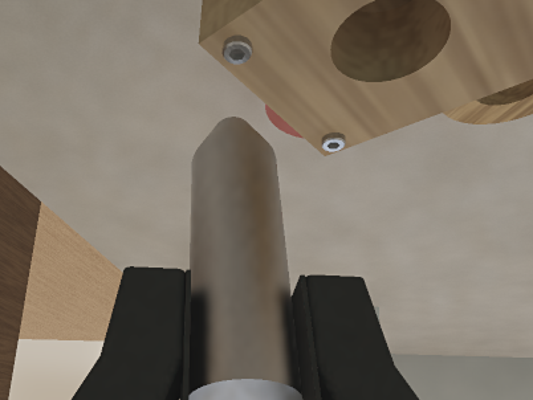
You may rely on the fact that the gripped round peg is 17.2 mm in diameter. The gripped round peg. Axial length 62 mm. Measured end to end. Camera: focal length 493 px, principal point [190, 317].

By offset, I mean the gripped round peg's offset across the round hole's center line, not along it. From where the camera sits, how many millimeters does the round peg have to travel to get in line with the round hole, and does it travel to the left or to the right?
30 mm, to the right

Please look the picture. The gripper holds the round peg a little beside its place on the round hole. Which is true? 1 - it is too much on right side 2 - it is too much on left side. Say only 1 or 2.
2

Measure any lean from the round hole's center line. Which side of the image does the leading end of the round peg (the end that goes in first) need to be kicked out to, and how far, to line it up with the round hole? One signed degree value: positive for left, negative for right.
-7°

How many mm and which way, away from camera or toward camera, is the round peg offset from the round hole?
9 mm away from the camera.

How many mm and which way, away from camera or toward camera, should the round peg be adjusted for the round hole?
9 mm toward the camera.

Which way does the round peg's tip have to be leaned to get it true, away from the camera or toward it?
Toward
